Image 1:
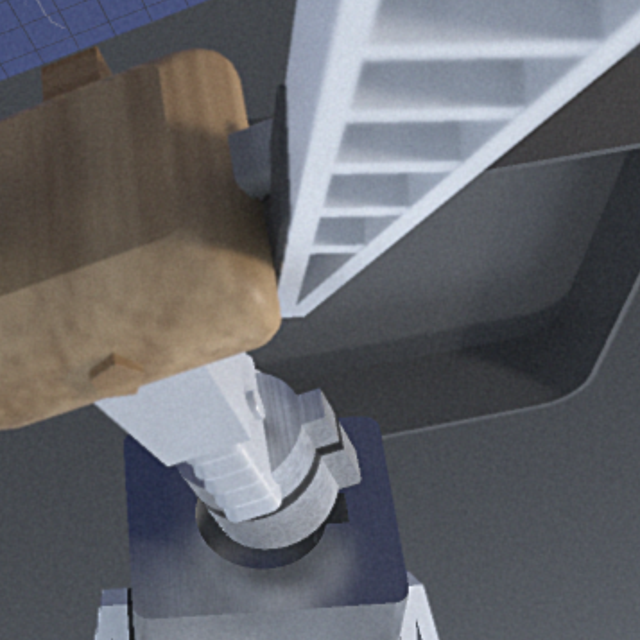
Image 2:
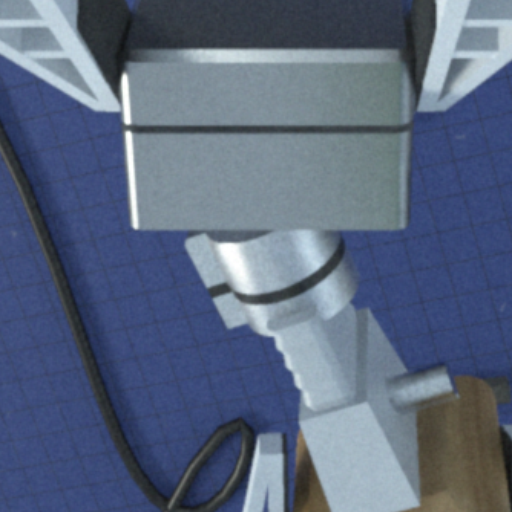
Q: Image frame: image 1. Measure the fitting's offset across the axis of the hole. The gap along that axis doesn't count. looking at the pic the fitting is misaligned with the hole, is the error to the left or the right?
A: to the right

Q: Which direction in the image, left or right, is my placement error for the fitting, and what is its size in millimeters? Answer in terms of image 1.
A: Right, 2.0 mm

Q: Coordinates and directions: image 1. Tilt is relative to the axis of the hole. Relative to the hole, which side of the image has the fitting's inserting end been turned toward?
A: Right

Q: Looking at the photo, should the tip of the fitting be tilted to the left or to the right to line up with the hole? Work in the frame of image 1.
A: To the left.

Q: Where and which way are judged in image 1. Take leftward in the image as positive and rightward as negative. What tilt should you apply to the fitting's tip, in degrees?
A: 21.3°

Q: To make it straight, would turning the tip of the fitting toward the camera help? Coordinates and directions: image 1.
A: Yes
